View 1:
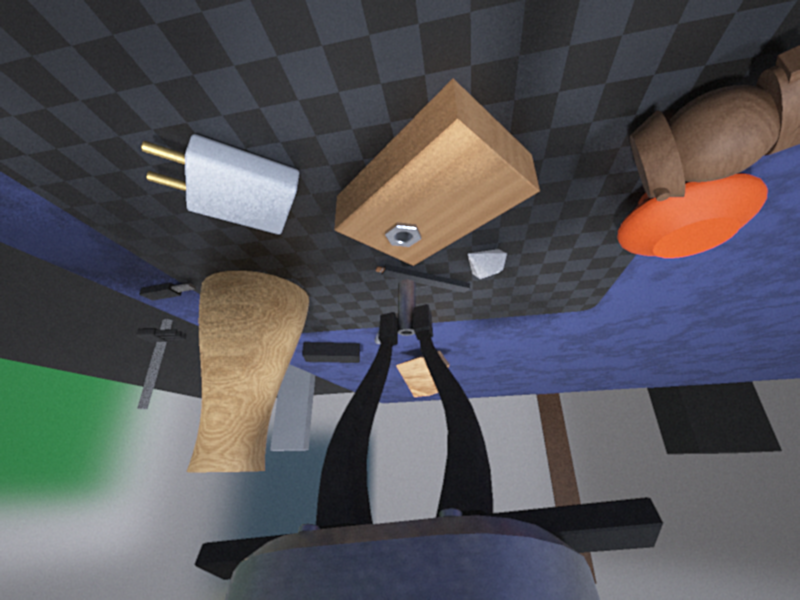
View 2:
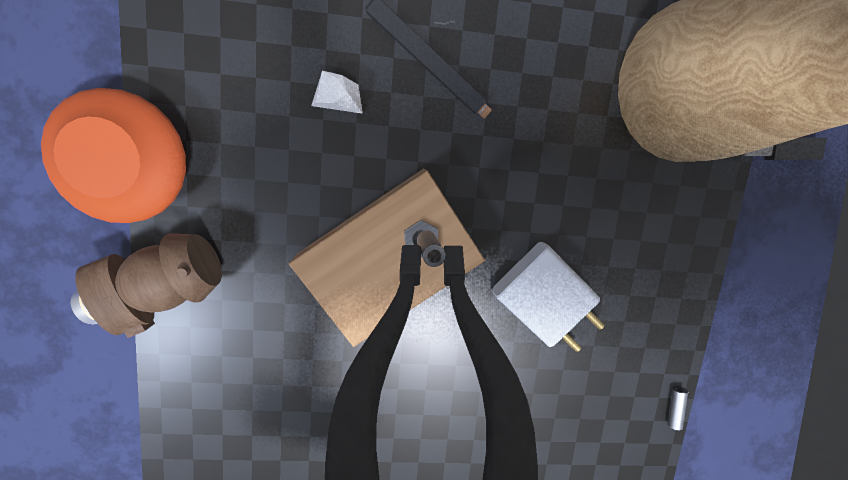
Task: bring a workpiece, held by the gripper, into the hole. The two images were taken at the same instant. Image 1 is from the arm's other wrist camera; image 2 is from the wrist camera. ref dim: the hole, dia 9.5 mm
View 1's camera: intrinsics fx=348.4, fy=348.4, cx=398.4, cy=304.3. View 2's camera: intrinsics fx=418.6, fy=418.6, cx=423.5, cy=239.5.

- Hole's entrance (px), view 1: [403, 237]
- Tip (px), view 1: [406, 283]
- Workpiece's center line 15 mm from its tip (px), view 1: [406, 310]
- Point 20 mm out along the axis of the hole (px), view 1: [404, 270]
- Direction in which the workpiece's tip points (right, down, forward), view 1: [0.01, -0.90, 0.43]
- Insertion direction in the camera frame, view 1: [-0.01, -0.91, 0.42]
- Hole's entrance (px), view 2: [421, 239]
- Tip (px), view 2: [426, 240]
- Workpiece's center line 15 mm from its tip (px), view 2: [430, 248]
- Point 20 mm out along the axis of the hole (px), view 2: [425, 248]
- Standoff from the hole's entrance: 24.8 mm
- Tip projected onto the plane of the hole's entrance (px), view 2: [421, 229]
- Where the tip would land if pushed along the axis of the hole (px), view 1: [406, 242]

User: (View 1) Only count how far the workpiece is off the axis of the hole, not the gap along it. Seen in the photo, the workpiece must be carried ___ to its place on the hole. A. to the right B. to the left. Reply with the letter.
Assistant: B

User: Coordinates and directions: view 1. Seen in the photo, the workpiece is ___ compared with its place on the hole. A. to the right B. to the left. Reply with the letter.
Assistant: A

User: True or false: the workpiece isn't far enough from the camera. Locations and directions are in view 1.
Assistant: False

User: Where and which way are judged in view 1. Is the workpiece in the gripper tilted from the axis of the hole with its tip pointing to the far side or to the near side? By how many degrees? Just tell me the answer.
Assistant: Far side, 1°

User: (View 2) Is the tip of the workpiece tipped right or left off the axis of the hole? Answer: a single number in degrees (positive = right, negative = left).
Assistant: -1
